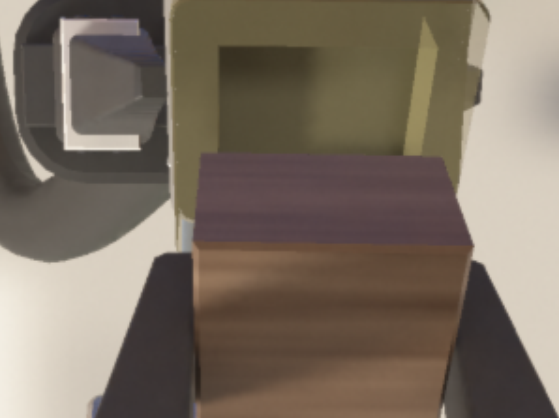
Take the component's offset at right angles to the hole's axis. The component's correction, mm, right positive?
3 mm
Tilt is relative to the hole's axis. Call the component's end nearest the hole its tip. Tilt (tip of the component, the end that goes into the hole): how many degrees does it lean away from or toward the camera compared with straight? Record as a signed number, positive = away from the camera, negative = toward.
2°
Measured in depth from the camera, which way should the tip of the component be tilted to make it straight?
Toward the camera
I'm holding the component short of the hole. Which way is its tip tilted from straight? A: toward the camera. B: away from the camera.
B
